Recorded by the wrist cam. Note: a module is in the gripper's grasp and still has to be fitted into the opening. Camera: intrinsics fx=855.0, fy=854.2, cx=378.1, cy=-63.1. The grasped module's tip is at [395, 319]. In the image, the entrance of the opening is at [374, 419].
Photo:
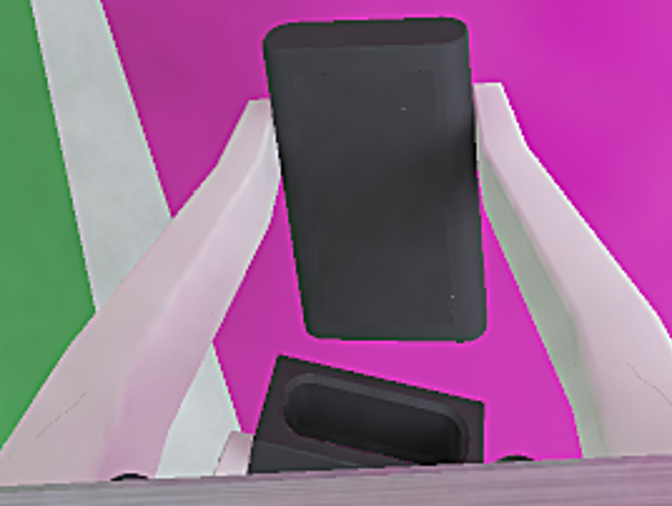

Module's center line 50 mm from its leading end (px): [372, 113]
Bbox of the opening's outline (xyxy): [285, 378, 463, 464]
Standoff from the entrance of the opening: 25 mm
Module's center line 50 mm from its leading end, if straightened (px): [441, 124]
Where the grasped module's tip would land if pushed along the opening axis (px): [376, 403]
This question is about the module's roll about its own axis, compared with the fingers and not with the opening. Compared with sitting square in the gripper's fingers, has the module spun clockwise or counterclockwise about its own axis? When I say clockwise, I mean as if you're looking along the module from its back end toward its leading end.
Clockwise
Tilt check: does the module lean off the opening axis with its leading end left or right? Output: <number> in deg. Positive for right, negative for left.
+15
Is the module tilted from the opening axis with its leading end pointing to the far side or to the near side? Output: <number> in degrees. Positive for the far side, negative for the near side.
-1
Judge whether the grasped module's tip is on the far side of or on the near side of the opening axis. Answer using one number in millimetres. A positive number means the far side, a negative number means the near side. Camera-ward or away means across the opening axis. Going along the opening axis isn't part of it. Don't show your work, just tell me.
+4
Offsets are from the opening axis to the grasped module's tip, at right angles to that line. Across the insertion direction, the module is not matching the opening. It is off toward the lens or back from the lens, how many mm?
Back from the lens, 4 mm.
